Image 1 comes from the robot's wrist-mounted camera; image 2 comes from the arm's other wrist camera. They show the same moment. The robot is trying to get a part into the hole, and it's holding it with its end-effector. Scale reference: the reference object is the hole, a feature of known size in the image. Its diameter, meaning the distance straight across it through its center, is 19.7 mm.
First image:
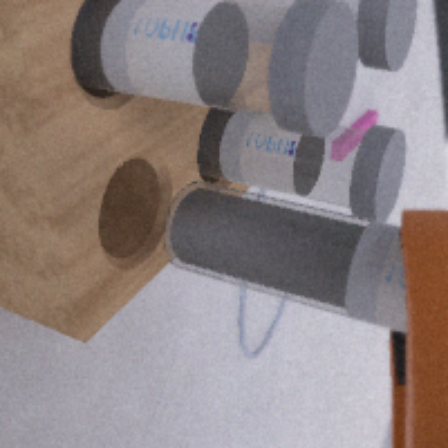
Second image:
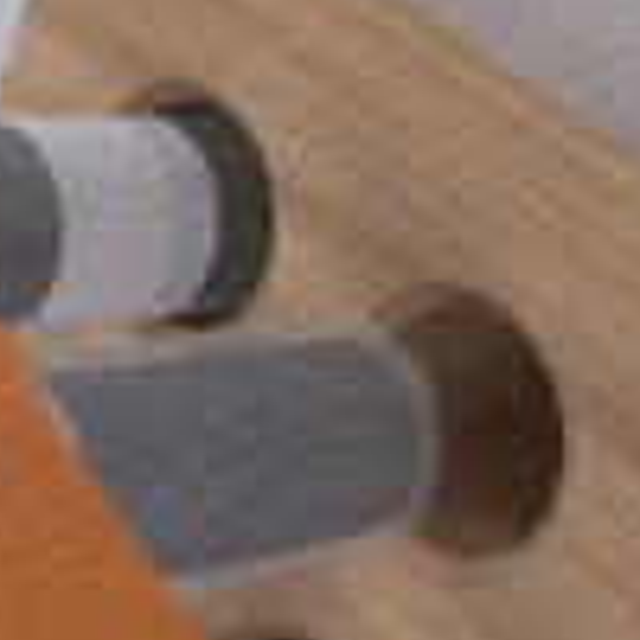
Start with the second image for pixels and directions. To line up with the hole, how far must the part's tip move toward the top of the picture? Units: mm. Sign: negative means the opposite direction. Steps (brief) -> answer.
Tip at (358, 434), hole at (446, 437)
Gap along the axis ≈ 10.4 mm
Pushed straight in, it lands at (441, 418)
Its miss has a component of 18.9 px toward the top of the picture
Scale that way ≈ 13.33 px/mm
Offset = 18.9 / 13.33 = 1.4 mm
So: -1.4
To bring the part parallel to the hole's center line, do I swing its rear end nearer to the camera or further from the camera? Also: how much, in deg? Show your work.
Tip at (358, 434)
20 mm back along its center line: (167, 467)
If it were straight, that would be at (168, 467)
The difference has a component of 0.8 px further from the camera
At about 10.7 px/mm, that's 0.8 / 10.7 = 0.1 mm
Its rear end leans asin(0.1 / 20) = 0° that way
So: 0°
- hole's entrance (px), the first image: (137, 210)
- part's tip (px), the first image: (186, 223)
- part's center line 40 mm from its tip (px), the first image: (393, 277)
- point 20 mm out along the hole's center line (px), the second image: (277, 469)
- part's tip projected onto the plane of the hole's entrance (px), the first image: (141, 212)
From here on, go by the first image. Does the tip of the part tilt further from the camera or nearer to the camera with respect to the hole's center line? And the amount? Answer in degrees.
0°
